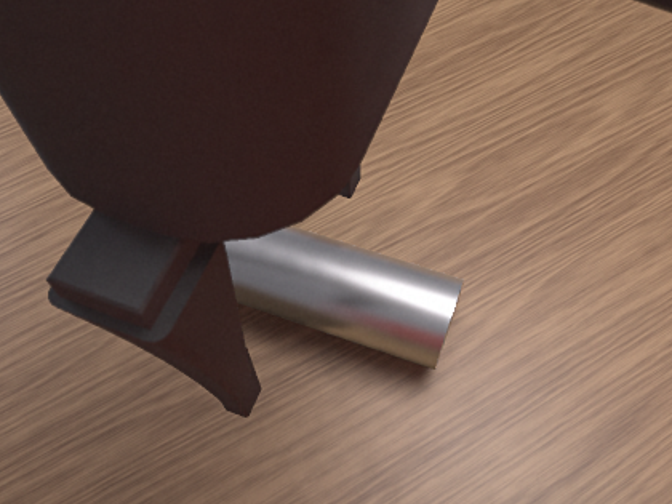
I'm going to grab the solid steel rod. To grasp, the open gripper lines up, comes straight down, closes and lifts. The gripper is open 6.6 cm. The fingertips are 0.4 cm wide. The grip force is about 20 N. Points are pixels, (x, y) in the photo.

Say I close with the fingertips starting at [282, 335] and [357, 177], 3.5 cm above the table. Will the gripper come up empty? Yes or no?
Yes
